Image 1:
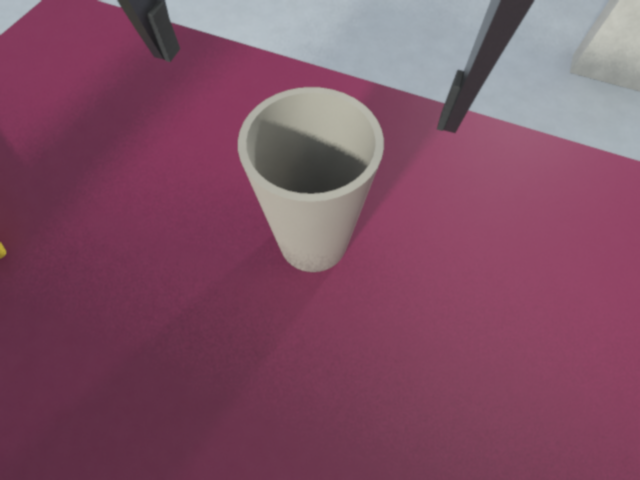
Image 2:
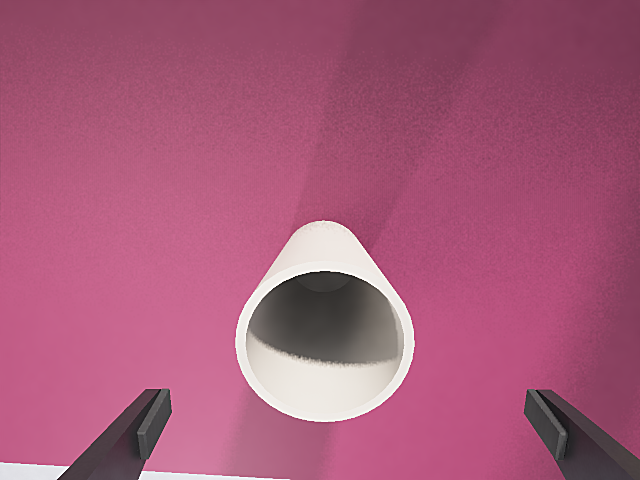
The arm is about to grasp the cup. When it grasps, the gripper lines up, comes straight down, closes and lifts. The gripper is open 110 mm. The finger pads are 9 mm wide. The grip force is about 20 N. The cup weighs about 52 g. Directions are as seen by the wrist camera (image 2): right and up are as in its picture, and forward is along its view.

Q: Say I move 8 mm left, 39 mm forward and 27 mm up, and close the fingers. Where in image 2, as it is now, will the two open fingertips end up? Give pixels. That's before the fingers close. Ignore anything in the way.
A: (184, 297) and (460, 297)

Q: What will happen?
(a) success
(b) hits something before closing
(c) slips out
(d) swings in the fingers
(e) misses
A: a

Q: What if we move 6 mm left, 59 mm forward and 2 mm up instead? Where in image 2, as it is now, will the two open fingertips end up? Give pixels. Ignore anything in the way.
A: (202, 347) and (450, 347)
